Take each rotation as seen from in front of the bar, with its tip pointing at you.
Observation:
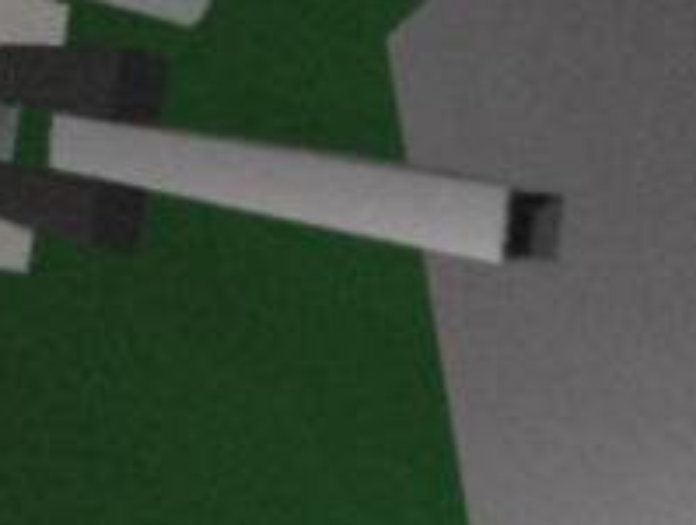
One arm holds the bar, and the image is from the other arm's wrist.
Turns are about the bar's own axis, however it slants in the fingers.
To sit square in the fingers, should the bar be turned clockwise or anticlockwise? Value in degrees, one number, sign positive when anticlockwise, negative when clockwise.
-8
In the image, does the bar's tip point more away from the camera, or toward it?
Toward
